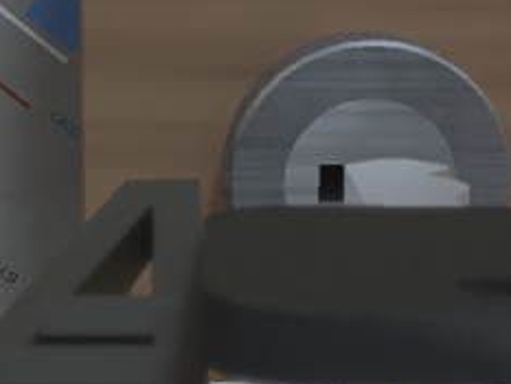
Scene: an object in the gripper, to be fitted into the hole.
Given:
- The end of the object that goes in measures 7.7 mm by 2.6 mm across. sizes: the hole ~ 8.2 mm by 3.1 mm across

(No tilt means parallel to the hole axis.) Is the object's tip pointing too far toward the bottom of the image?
Yes
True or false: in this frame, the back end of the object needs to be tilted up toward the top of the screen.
False
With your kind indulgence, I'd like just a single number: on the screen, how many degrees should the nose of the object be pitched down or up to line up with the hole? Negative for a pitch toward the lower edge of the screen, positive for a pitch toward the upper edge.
+3°
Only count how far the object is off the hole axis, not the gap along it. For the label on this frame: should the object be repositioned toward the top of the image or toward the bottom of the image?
Bottom
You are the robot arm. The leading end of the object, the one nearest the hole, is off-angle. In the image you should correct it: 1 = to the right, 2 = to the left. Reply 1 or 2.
2
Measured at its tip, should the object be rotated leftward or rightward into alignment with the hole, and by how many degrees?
Leftward, 3°
